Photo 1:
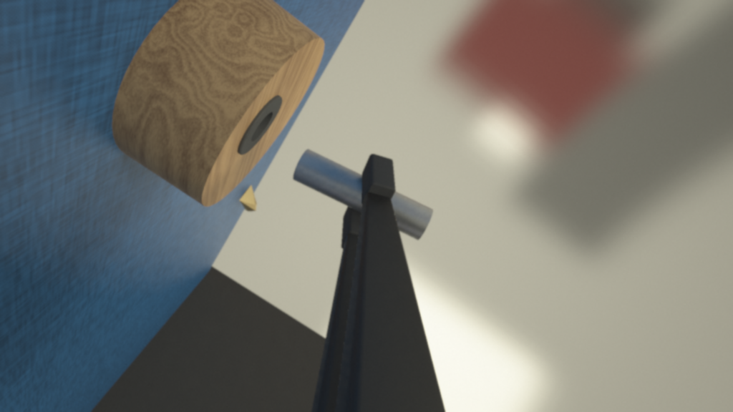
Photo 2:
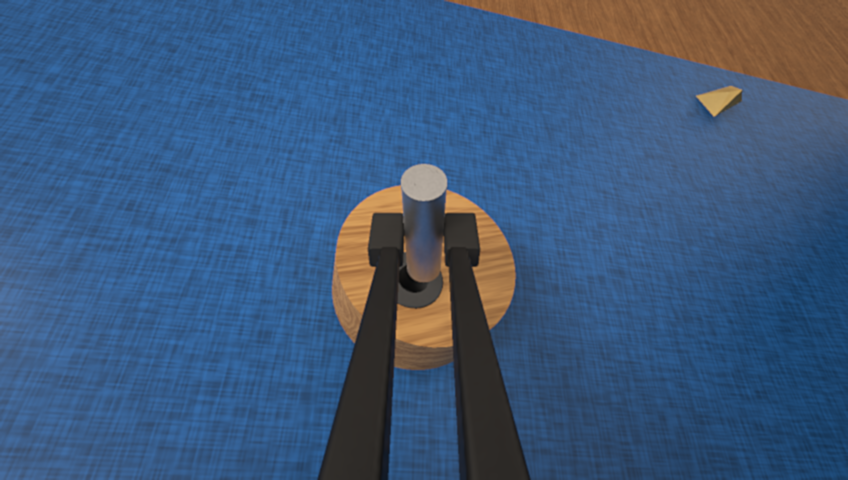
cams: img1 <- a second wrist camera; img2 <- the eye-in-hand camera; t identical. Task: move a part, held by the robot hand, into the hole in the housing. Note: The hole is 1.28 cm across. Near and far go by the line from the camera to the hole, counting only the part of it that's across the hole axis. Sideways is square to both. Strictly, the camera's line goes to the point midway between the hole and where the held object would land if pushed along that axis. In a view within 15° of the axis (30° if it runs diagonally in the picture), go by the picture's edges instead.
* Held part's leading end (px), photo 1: (301,164)
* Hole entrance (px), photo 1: (262,126)
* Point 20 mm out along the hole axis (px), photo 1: (308,160)
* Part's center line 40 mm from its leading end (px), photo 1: (403,214)
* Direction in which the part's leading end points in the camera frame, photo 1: [-0.90, -0.44, 0.01]
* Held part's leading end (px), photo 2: (424,266)
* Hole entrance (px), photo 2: (413,278)
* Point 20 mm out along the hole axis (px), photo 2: (424,254)
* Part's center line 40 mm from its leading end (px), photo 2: (424,201)
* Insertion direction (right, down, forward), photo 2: [-0.23, 0.51, 0.83]
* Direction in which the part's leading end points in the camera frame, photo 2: [0.00, 0.51, 0.86]
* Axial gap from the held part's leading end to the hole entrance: 18.9 mm
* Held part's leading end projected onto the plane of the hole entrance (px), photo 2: (413,288)
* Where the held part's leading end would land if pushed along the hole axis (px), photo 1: (255,132)
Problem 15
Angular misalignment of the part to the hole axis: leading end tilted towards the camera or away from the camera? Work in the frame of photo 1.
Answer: Away
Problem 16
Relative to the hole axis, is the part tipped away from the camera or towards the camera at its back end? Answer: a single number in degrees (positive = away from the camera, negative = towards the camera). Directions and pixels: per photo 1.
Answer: -9
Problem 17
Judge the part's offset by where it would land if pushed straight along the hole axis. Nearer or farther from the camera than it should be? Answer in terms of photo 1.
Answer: nearer
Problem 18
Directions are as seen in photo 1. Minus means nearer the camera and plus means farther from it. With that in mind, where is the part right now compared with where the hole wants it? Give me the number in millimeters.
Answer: -3.8 mm
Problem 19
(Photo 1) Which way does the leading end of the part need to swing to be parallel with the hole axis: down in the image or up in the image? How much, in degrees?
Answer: Up, 10°
